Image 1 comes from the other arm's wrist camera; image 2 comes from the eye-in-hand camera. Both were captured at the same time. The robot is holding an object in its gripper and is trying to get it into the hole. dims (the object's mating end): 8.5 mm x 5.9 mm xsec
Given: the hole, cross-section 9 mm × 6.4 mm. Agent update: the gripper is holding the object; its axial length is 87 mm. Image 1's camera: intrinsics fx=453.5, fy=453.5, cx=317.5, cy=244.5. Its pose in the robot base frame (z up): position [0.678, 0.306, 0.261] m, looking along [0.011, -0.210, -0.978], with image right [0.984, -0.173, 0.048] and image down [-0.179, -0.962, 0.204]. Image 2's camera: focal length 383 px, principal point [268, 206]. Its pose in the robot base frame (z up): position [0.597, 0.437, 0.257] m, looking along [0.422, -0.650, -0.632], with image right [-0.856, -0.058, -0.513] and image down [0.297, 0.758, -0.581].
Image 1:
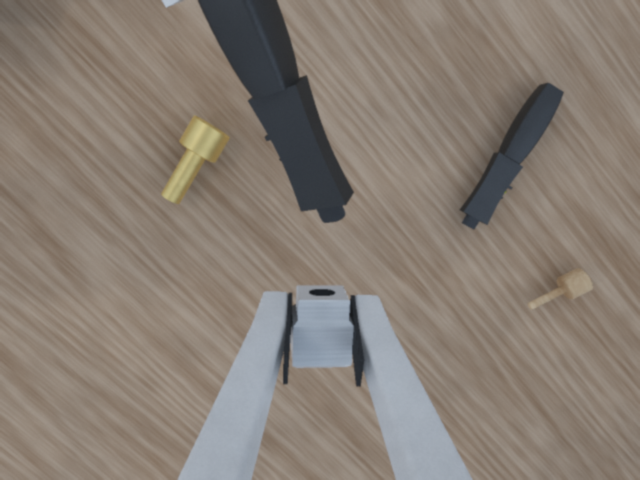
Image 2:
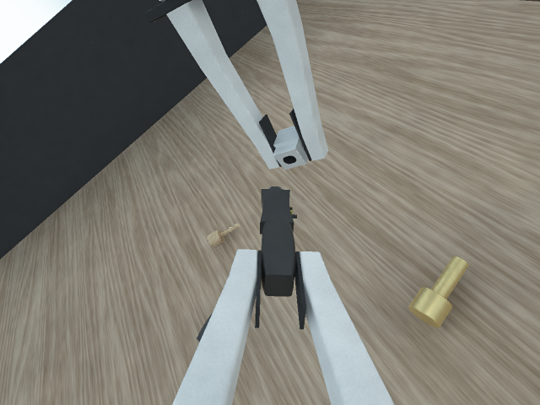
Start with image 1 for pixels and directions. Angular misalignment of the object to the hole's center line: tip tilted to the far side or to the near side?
Far side
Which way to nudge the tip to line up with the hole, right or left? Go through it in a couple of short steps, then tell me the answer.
Tip at [333, 217], hole at [322, 292]
Gap along the axis ≈ 25.7 mm
Pushed straight in, it lands at [330, 293]
Its miss has a component of 8.5 px right
Scale that way ≈ 2.99 px/mm
Offset = 8.5 / 2.99 = 2.8 mm
Answer: Left
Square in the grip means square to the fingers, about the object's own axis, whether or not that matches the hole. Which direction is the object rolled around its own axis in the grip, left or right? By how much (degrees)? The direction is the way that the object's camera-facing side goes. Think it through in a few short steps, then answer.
Across its tip, its midline runs from [323, 218] to [344, 216]
Square in the fingers, that would run from [323, 218] to [344, 216]
So it's rolled about 0°
Answer: 0°
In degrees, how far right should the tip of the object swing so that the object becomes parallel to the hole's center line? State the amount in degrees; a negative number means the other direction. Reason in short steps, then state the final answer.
Tip at [333, 217]
50 mm back along its center line: [265, 63]
If it were straight, that would be at [341, 48]
The difference has a component of 71.9 px left
At about 3.59 px/mm, that's 71.9 / 3.59 = 20.0 mm
Its rear end leans asin(20.0 / 50) = 24° that way, so its tip points right
Answer: -24
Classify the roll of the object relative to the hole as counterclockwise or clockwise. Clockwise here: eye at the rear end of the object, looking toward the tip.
Clockwise
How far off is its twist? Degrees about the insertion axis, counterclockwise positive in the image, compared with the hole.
-33
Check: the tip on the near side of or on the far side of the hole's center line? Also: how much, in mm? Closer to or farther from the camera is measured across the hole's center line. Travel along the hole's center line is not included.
Near side, 0.2 mm
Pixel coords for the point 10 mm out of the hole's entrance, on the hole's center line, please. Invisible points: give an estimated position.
[323, 263]
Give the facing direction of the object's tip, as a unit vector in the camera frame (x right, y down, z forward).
[0.38, 0.79, 0.48]
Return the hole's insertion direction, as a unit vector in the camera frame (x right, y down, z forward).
[-0.03, 0.97, 0.26]
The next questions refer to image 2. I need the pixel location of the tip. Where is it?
[275, 190]
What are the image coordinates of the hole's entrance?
[289, 159]
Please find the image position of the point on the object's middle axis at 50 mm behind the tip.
[276, 235]
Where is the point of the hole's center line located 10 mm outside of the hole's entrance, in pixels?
[285, 171]
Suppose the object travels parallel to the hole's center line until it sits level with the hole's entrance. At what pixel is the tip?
[285, 160]
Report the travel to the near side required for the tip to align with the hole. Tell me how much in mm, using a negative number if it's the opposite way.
1.6
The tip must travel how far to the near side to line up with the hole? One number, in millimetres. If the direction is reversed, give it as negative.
1.6
